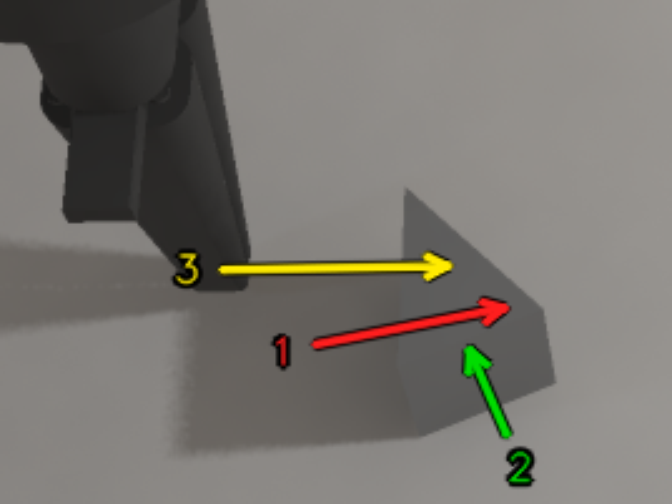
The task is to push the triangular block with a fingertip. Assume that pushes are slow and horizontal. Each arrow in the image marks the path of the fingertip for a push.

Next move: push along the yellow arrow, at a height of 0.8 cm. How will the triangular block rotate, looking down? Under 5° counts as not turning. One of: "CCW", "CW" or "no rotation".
CW
